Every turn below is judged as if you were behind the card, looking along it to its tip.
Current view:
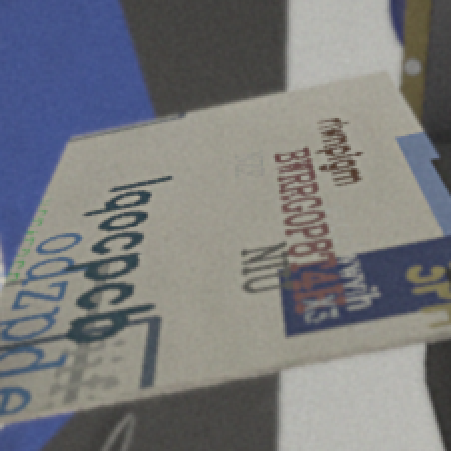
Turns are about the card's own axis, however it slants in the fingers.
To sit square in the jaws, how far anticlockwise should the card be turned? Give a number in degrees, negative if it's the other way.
-14
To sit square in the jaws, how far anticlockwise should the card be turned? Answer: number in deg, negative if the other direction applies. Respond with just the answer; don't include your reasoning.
-14
